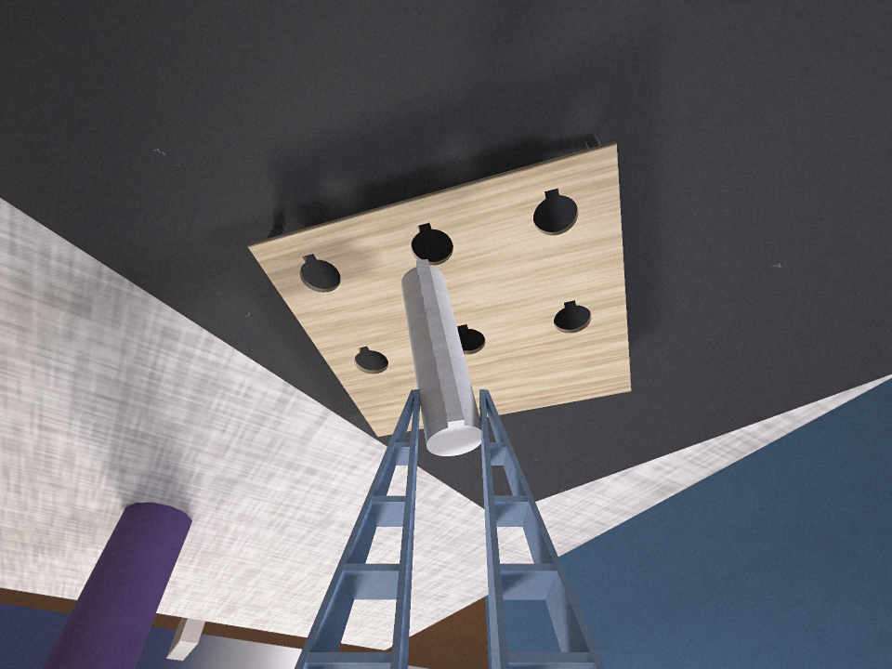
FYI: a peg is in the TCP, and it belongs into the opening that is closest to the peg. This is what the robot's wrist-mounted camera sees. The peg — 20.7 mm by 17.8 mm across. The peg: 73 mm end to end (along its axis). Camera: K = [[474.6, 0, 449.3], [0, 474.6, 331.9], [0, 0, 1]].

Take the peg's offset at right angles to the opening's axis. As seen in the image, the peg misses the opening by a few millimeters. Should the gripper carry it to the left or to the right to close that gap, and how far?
To the right, 3.0 mm
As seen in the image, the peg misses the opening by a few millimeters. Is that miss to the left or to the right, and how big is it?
To the left, 3.0 mm
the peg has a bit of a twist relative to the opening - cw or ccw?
cw
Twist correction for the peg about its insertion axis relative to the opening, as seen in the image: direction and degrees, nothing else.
counterclockwise 17°
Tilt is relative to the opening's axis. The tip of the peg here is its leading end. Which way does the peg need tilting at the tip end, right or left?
Right
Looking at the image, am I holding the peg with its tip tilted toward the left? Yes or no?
Yes
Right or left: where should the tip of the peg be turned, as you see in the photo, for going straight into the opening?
right
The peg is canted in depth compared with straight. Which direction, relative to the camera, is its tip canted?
Toward the camera
